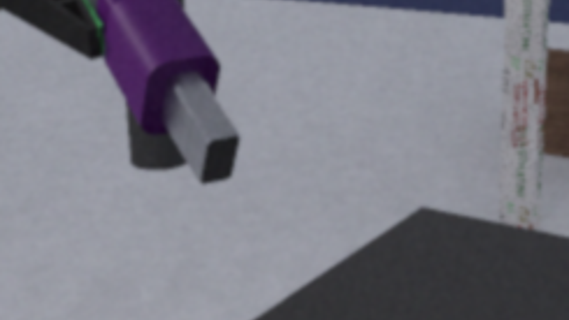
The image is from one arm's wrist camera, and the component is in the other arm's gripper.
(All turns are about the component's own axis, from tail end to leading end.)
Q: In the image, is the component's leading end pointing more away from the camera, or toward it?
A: Toward
